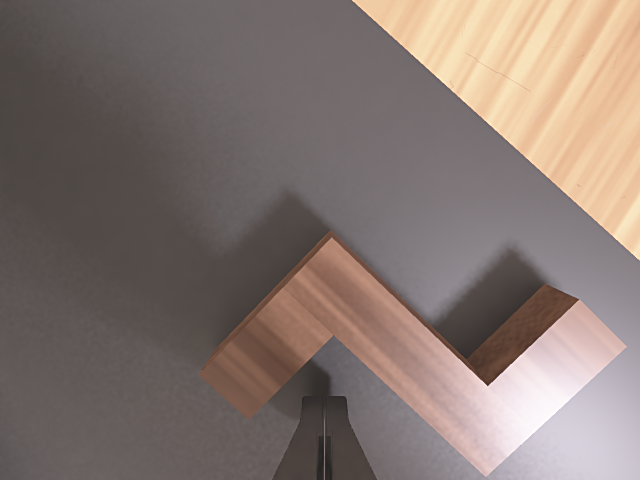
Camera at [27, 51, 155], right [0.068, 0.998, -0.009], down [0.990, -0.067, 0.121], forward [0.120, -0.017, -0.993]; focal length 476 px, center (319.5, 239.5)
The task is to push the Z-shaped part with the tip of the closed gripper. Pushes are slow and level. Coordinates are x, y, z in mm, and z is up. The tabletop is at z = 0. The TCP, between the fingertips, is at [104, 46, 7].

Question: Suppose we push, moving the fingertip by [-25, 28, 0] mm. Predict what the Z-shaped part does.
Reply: It slides along with almost no turn.
